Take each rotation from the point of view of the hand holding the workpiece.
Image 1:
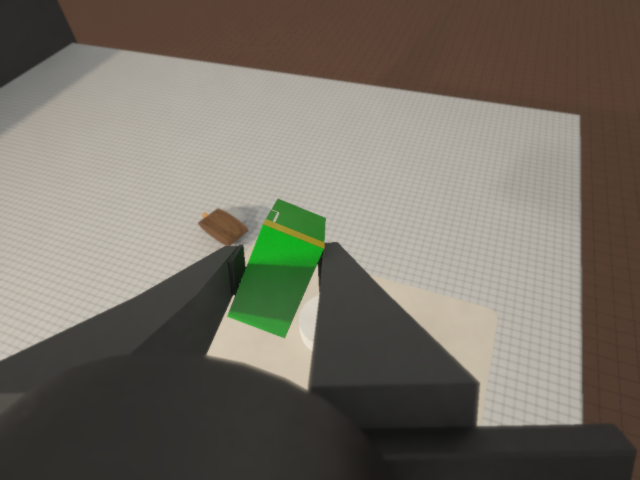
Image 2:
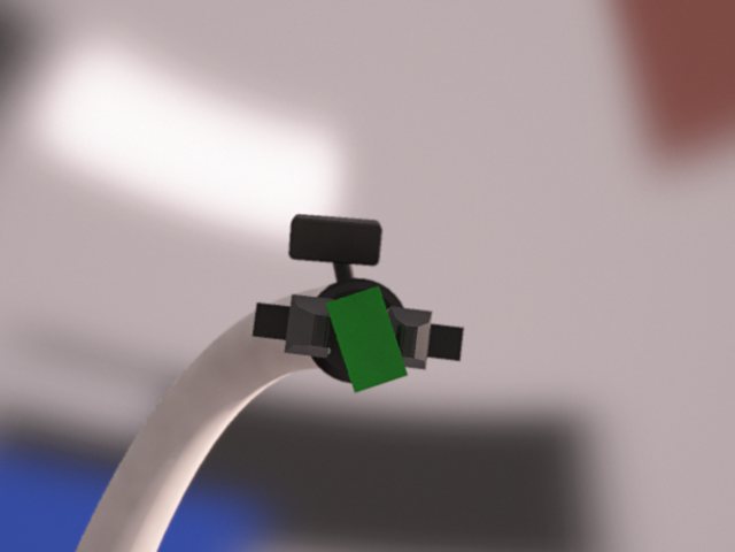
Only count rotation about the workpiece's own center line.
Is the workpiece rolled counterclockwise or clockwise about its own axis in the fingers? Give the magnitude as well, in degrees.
25.0° clockwise
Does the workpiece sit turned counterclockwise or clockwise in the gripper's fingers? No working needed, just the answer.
clockwise
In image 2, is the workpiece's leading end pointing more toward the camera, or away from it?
toward
